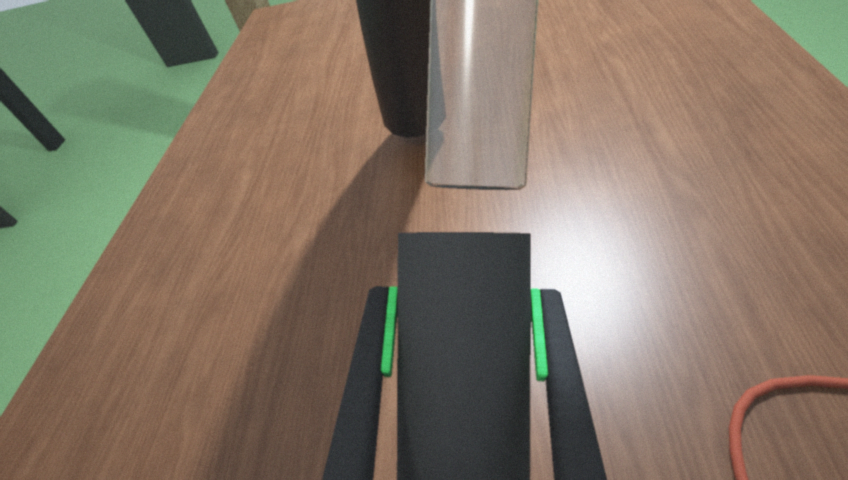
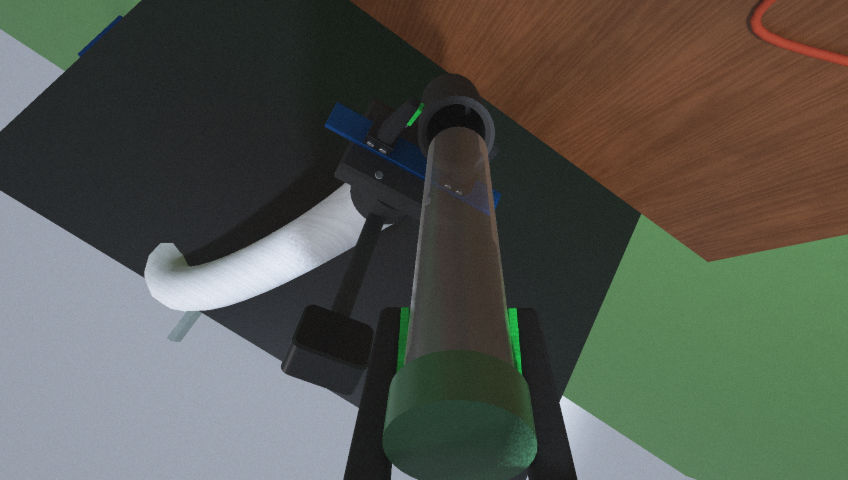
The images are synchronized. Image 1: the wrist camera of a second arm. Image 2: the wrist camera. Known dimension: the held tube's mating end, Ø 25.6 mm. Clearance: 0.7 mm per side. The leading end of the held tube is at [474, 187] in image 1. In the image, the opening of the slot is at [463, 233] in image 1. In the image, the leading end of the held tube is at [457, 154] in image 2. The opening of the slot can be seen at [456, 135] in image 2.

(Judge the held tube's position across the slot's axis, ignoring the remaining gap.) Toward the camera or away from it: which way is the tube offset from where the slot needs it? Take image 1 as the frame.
Toward

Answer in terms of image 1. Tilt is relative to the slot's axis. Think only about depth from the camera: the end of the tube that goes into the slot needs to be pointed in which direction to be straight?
Toward the camera

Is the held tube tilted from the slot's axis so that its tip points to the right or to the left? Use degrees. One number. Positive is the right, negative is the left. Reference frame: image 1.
-2.4

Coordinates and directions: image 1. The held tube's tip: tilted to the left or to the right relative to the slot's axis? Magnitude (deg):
2.4° left
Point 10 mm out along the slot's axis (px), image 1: [463, 195]
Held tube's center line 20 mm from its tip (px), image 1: [478, 106]
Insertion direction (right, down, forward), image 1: [0.00, 1.00, 0.00]
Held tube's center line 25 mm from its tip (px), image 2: [457, 181]
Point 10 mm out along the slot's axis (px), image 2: [457, 141]
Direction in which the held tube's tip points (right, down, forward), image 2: [0.06, -0.58, 0.81]
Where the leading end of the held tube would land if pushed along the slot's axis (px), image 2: [456, 146]
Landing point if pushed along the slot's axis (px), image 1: [474, 233]
